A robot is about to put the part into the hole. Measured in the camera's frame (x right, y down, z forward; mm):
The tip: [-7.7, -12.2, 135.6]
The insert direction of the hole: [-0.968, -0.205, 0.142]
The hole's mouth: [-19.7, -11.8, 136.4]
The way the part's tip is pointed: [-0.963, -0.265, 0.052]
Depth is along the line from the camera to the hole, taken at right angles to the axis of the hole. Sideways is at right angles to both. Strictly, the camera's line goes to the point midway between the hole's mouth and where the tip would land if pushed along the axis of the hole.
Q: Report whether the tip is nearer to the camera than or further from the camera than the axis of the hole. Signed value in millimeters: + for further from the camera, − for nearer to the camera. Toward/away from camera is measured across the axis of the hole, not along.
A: +1.1
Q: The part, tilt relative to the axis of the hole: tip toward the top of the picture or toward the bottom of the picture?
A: up
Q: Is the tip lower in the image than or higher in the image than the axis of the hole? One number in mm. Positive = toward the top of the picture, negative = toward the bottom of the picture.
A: +2.8
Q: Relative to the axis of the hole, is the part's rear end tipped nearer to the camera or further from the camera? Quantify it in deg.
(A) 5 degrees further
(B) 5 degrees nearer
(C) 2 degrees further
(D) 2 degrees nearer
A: A
